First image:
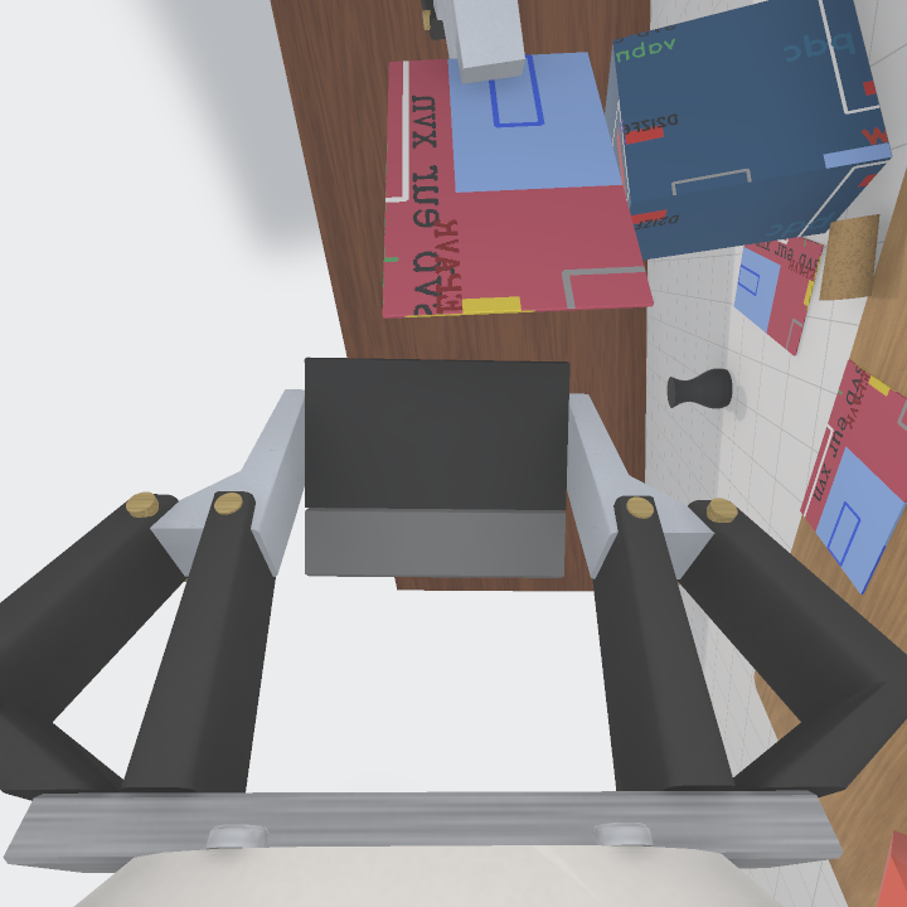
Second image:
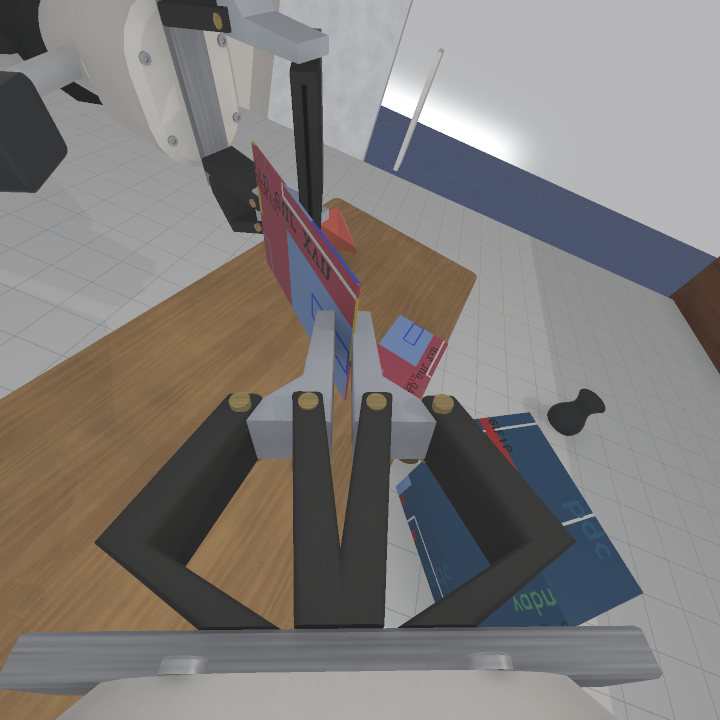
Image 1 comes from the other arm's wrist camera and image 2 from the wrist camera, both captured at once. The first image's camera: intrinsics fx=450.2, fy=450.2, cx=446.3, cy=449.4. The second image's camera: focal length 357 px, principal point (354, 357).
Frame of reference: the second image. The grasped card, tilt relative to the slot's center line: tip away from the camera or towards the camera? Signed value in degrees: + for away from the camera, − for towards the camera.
+9
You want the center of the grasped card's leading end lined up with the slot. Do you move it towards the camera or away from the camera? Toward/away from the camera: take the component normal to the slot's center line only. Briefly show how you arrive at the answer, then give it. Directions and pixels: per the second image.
The second image: tip at (261, 209), slot at (307, 166)
The first image: tip at (517, 311), slot at (438, 362)
Let g be the gap along the axis, d the offset away from the second image's camera, and s the offset to the right in the second image
s ≈ -15.5 mm
In the second image it looks 20.0 mm out along the axis: 0.46 g + 0.88 d + 0.09 s = 20.0
In the first image it looks 10.1 mm out along the axis: 0.99 g + 0.04 d - 0.13 s = 10.1
Solving: g = 7.3 mm, d = 20.5 mm
So: towards
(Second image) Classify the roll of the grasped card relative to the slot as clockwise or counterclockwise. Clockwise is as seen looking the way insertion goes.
clockwise
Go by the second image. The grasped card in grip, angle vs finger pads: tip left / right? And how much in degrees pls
left, 27°
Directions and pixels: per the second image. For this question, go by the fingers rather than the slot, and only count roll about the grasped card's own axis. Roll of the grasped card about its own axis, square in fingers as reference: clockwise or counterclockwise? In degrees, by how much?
clockwise, 3°
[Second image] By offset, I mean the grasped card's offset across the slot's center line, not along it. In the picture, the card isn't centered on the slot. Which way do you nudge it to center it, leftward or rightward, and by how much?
Rightward, 15.5 mm
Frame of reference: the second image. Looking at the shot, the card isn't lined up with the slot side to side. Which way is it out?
Left
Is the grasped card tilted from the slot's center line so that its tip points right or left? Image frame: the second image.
left
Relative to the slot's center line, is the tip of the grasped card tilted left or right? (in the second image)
left
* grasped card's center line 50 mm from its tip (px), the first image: (498, 145)
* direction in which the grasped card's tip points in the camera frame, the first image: [0.03, 0.92, -0.38]
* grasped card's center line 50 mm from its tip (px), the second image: (305, 281)
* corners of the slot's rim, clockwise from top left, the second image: (301, 88), (305, 89), (312, 223), (309, 223)
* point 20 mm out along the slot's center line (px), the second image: (304, 193)
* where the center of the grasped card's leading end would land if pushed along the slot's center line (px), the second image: (263, 200)
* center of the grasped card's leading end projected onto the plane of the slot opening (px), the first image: (516, 349)
